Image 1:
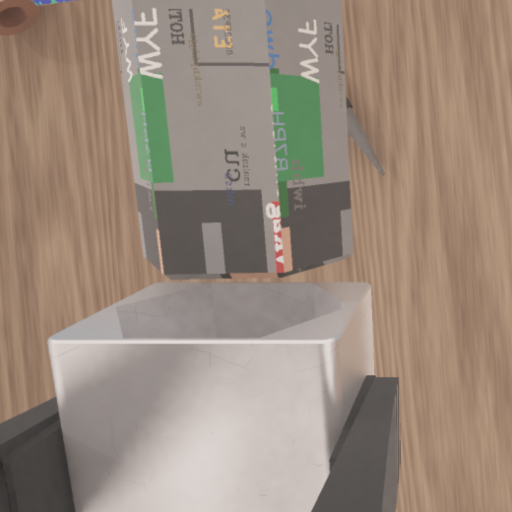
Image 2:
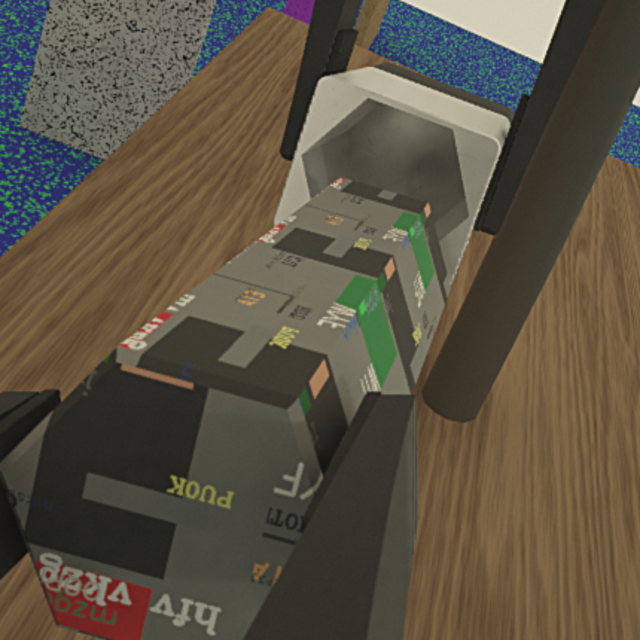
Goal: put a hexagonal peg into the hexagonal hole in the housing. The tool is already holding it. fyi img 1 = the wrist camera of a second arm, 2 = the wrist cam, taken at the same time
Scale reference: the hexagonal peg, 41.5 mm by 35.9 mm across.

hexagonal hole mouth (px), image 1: [231, 306]
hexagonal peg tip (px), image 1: [249, 260]
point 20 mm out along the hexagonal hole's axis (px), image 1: [221, 194]
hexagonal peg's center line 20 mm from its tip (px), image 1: [241, 159]
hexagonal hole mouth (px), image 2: [385, 185]
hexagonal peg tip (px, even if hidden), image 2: [366, 261]
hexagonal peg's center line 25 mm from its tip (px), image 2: [344, 289]
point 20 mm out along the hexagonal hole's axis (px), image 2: [370, 200]
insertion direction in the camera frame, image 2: [0.02, -0.20, 0.98]
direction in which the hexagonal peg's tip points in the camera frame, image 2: [0.02, -0.21, 0.98]
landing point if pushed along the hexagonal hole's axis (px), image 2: [369, 257]
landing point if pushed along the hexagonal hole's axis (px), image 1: [251, 283]

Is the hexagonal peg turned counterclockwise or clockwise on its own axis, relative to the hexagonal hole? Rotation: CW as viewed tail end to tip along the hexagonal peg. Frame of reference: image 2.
counterclockwise

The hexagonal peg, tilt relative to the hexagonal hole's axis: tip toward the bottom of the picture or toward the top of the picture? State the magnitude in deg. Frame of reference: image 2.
0 deg

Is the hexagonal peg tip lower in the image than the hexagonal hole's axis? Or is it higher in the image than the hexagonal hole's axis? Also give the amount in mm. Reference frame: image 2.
17.2 mm lower

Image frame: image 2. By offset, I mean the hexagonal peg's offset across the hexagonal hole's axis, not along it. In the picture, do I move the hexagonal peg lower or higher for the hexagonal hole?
Move it higher in the picture.

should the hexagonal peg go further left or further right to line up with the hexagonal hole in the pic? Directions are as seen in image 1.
further left

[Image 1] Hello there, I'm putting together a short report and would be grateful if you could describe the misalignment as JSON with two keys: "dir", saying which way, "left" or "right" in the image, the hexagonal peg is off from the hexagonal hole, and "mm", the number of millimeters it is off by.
{"dir": "right", "mm": 3.9}

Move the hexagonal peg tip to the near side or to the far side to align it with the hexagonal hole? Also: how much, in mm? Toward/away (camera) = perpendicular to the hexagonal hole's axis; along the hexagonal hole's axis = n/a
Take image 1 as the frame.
17.3 mm to the near side
